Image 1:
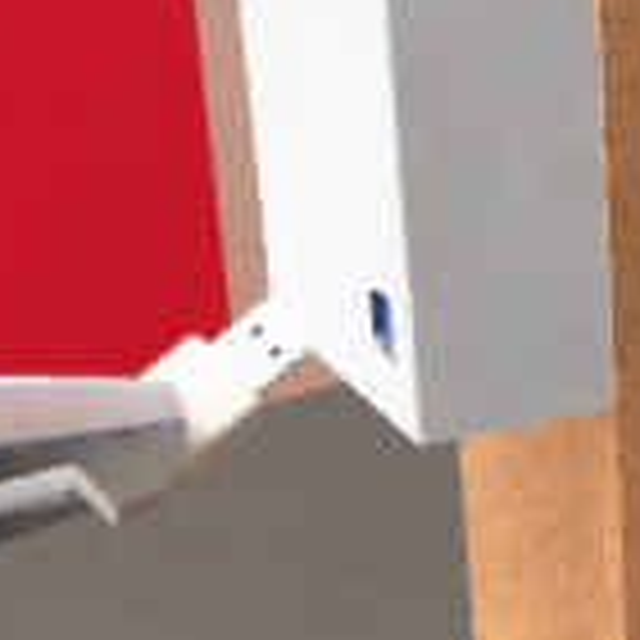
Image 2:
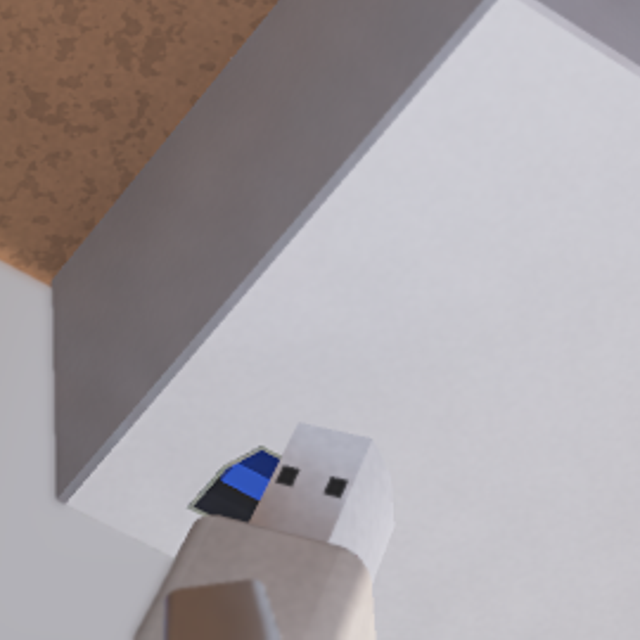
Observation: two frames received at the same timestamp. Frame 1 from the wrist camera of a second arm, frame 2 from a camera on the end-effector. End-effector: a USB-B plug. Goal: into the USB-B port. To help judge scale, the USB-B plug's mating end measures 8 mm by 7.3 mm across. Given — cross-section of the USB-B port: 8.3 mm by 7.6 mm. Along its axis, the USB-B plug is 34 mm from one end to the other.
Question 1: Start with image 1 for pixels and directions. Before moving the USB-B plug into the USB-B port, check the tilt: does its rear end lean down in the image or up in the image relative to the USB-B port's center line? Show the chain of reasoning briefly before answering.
Tip at (295, 325)
30 mm back along its center line: (118, 470)
If it were straight, that would be at (62, 366)
The difference has a component of 112.4 px down in the image
At about 8.21 px/mm, that's 112.4 / 8.21 = 13.7 mm
Its rear end leans asin(13.7 / 30) = 27° that way, so its tip points up in the image
=> Down

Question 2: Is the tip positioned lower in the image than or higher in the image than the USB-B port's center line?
Higher

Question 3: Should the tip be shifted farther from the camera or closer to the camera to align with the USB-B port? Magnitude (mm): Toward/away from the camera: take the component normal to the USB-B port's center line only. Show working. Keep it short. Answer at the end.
Image 1: tip at (295, 325), USB-B port at (381, 322)
Image 2: tip at (339, 470), USB-B port at (262, 496)
Let g be the gap along the axis, d the offset away from image 1's camera, and s the offset downward in image 1
s ≈ -1.5 mm
In image 1 it looks 10.8 mm out along the axis: 0.95 g + 0.31 d = 10.8
In image 2 it looks -0.9 mm out along the axis: 0.72 g - 0.63 d - 0.28 s = -0.9
Solving: g = 7.8 mm, d = 11.0 mm
=> 11.0 mm closer

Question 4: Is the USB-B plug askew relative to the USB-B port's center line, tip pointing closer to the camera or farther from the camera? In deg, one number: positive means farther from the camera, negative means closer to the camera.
6

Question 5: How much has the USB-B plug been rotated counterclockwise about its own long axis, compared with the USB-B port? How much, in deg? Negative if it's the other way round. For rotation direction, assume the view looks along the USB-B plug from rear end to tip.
42

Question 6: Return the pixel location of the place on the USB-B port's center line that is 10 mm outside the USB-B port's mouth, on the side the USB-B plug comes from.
(305, 336)

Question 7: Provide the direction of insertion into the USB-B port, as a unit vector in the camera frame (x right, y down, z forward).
[0.88, -0.23, 0.42]

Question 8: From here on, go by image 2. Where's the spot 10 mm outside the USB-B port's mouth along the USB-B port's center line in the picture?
(280, 602)

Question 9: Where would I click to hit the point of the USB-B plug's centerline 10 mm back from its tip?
(295, 569)

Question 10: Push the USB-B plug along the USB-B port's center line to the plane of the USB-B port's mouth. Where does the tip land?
(321, 392)

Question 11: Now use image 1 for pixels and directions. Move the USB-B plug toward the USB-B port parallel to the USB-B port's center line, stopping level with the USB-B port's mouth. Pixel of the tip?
(353, 315)
